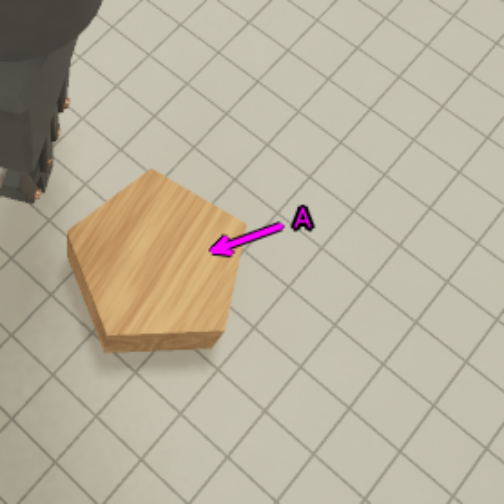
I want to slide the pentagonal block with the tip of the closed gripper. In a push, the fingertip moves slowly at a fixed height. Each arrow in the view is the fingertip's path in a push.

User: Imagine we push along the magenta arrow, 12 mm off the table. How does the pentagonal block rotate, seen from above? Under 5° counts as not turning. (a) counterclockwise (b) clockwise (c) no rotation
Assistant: c
